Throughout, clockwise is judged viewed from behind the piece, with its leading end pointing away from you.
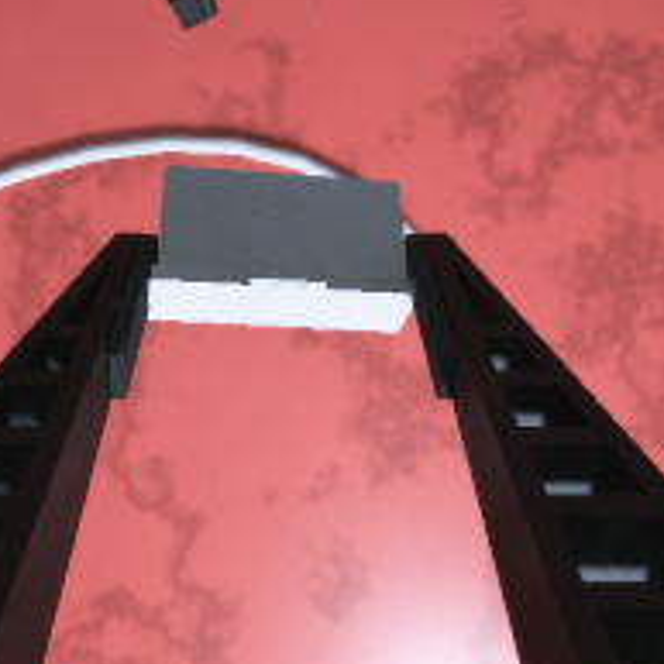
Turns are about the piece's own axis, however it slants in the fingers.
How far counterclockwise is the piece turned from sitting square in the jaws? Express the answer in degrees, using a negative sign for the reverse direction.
-9
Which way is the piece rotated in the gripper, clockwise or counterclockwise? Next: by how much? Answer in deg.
Clockwise, 9 degrees
